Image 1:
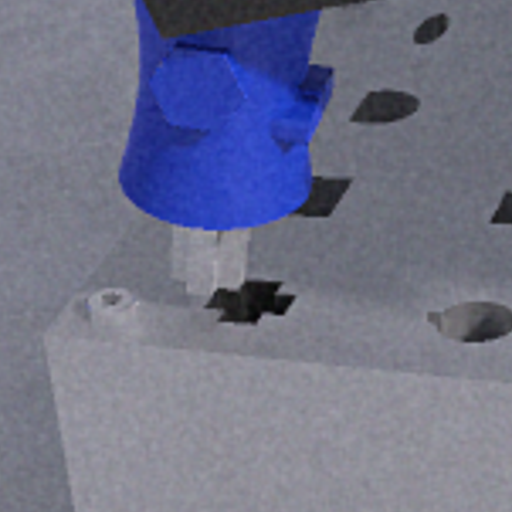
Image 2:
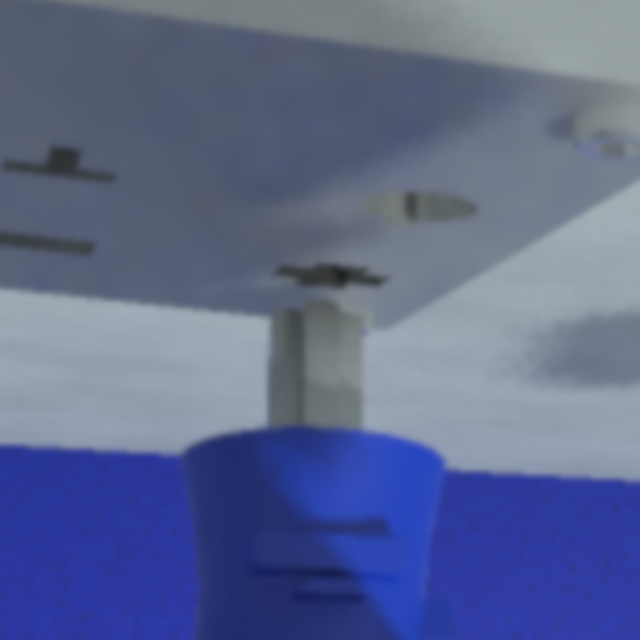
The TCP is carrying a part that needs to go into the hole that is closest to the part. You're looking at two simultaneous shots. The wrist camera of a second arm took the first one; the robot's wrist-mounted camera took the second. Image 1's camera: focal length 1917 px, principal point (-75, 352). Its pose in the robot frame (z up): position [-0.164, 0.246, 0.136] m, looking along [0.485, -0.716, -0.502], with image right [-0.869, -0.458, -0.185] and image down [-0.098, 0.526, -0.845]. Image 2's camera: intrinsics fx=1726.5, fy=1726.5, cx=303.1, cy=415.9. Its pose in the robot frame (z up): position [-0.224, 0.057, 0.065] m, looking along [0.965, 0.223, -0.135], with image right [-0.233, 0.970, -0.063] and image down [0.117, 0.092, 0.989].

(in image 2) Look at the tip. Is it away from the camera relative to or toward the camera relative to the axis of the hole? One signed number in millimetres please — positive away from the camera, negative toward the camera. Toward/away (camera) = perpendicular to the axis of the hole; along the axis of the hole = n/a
4.2
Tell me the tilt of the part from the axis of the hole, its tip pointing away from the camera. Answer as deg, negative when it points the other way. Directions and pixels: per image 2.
10
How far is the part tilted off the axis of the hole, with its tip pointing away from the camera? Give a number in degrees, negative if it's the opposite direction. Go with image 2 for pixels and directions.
10
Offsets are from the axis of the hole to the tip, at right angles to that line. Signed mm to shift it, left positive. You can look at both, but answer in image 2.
-0.9 mm
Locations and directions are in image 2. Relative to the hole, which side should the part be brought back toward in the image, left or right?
Right
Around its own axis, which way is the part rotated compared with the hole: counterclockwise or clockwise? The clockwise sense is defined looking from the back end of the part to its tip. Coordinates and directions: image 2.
Counterclockwise
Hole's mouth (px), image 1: (250, 301)
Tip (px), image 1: (207, 278)
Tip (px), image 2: (316, 317)
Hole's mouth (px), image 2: (330, 276)
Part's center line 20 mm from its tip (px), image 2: (311, 563)
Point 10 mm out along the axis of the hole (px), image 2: (322, 404)
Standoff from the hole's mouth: 2.4 mm
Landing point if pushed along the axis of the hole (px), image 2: (318, 287)
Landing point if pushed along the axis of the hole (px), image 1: (210, 298)
